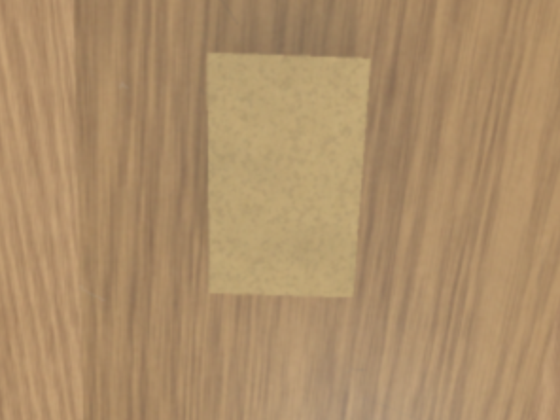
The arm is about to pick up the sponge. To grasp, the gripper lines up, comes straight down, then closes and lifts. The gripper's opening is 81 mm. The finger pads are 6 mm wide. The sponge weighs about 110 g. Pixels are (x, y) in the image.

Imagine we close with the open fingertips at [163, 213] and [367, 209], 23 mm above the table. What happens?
It's held firmly, and lifts cleanly.
